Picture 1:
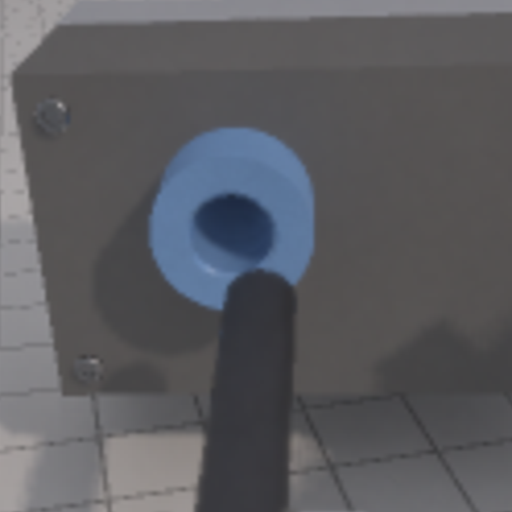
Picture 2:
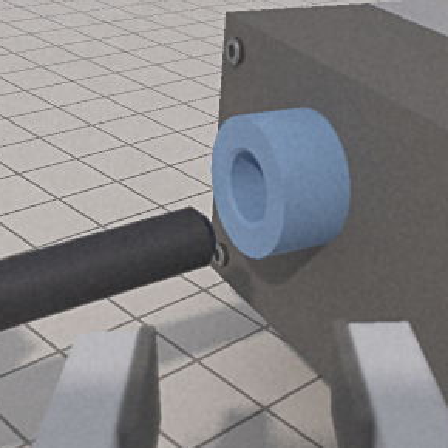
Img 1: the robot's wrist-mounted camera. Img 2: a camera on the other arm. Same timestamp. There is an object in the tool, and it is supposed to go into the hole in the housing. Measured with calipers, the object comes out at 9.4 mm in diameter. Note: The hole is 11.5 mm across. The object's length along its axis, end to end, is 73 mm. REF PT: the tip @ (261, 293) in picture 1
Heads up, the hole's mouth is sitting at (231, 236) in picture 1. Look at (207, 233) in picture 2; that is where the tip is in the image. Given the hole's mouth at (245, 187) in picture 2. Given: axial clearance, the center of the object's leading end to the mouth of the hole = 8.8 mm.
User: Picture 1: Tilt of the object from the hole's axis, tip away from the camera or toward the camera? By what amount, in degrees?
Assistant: Toward, 7 degrees
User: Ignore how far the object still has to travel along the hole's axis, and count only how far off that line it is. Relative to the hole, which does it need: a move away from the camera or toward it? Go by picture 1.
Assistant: toward
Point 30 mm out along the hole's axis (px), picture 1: (215, 343)
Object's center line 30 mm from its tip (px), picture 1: (247, 443)
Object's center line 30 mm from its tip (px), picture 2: (11, 292)
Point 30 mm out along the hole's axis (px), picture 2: (61, 219)
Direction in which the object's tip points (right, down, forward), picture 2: [0.87, -0.27, 0.42]
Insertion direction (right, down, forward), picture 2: [0.85, -0.18, 0.49]
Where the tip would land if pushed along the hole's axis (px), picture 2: (256, 223)
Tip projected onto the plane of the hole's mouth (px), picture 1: (263, 265)
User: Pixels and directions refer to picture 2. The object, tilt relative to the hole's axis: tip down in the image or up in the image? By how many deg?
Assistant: Up, 5 degrees
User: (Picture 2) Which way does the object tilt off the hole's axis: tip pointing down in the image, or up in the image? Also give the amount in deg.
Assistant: Up, 5 degrees
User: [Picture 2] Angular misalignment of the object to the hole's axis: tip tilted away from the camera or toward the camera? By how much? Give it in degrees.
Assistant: Toward, 4 degrees
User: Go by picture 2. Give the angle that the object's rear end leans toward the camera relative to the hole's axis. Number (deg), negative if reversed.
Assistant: -4
